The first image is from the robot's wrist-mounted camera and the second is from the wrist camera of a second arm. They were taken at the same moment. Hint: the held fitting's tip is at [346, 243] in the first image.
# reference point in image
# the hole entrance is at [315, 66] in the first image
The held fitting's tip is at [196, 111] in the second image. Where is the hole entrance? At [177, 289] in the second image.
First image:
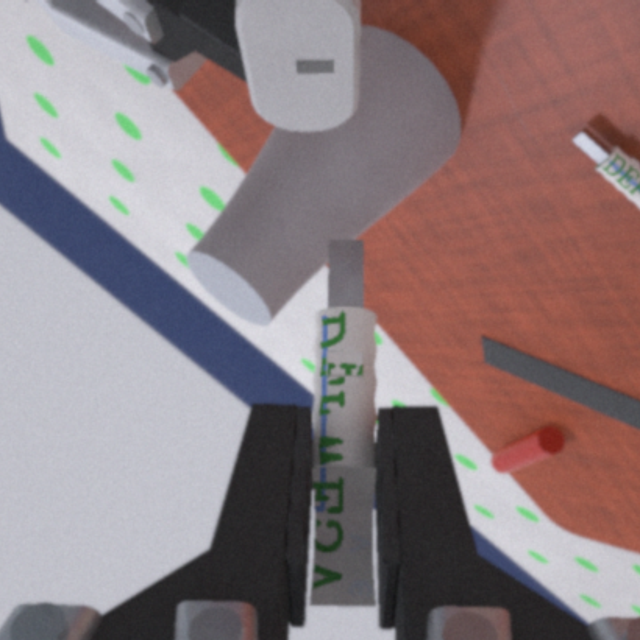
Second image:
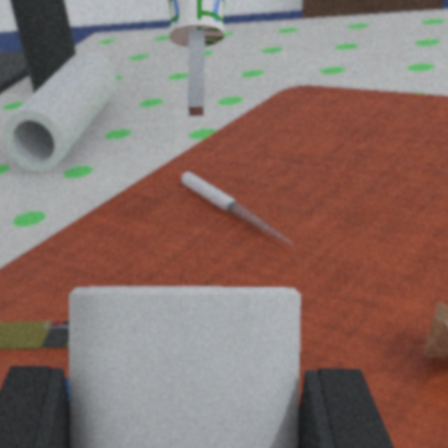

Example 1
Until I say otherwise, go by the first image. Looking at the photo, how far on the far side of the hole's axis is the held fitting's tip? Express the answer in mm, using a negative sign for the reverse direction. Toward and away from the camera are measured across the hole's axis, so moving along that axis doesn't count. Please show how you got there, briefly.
The first image: leading end at [346, 243], hole at [315, 66]
The second image: leading end at [196, 111], hole at [177, 289]
Let g be the gap along the axis, d the offset away from the first image's camera, and s the offset to the right in the first image
s ≈ 4.6 mm
In the first image it looks 21.5 mm out along the axis: 0.79 g + 0.61 d - 0.02 s = 21.5
In the second image it looks 2.5 mm across the axis (right is positive): 1.0 d + 0.04 s = 2.5
Solving: g = 25.5 mm, d = 2.3 mm
Answer: 2.3
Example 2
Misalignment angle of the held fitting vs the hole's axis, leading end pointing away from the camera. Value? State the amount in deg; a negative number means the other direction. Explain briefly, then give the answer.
Leading end at [346, 243]
30 mm back along its center line: [343, 466]
If it were straight, that would be at [343, 466]
The difference has a component of 0.0 px closer to the camera
At about 1.07 px/mm, that's 0.0 / 1.07 = 0.0 mm
Its rear end leans asin(0.0 / 30) = 0° that way
Answer: 0
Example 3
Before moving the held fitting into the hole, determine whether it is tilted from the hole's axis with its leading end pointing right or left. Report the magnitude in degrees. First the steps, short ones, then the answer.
Leading end at [346, 243]
30 mm back along its center line: [343, 466]
If it were straight, that would be at [343, 466]
The difference has a component of 0.0 px right
At about 8.08 px/mm, that's 0.0 / 8.08 = 0.0 mm
Its rear end leans asin(0.0 / 30) = 0° that way
Answer: 0 degrees
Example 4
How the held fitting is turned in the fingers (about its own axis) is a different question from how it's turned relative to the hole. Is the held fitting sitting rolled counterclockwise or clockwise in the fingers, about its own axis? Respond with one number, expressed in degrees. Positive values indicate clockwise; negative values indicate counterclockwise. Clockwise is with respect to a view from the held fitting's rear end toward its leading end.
1
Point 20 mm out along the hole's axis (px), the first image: [312, 197]
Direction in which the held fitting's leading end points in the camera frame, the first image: [0.02, -0.97, 0.23]
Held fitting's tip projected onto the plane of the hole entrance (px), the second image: [194, 290]
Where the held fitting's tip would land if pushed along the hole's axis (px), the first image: [347, 78]
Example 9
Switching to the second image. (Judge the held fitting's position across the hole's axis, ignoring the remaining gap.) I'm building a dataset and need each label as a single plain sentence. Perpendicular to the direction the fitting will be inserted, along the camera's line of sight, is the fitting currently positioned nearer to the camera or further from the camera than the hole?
It is positioned further from the camera.
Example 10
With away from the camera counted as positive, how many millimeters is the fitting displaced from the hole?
4.5 mm
